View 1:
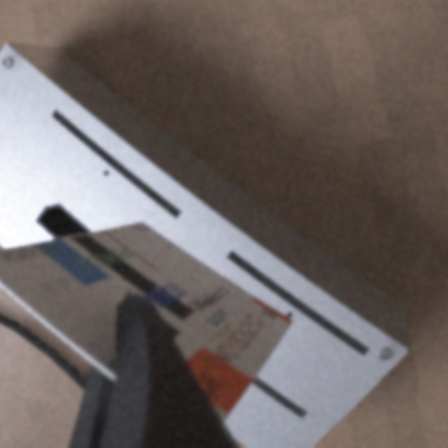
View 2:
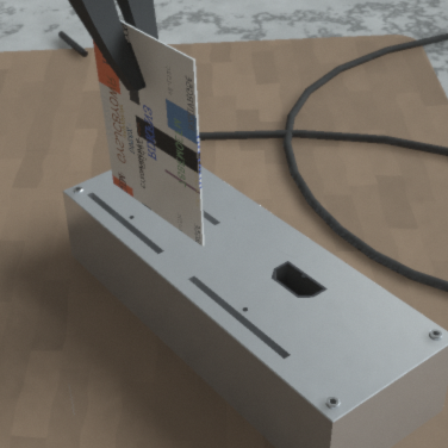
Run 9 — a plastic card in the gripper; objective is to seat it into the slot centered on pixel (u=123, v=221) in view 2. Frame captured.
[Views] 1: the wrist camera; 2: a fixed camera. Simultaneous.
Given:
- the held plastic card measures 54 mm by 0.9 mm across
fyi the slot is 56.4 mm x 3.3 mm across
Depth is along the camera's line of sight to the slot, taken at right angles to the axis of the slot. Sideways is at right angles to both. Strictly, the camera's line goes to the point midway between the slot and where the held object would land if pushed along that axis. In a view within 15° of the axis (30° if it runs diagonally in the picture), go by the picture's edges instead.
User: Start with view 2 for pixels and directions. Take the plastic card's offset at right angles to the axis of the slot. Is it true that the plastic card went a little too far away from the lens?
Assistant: No
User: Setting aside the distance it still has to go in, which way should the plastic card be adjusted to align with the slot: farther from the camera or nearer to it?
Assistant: Farther
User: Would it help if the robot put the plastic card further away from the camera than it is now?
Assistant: Yes
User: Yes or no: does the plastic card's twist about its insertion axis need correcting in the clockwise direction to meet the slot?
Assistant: Yes
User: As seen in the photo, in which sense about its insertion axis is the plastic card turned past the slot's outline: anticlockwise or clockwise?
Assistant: anticlockwise
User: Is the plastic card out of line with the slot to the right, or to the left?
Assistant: right
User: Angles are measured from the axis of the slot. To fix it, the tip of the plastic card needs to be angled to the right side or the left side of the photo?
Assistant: It needs to be angled to the left side.
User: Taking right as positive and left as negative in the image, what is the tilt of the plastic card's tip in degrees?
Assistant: 2°
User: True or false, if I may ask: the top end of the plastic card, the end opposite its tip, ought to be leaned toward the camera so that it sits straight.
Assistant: False
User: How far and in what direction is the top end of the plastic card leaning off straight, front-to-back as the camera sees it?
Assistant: 7° toward the camera
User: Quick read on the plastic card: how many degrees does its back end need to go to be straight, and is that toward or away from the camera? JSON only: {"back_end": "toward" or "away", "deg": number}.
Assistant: {"back_end": "away", "deg": 7}
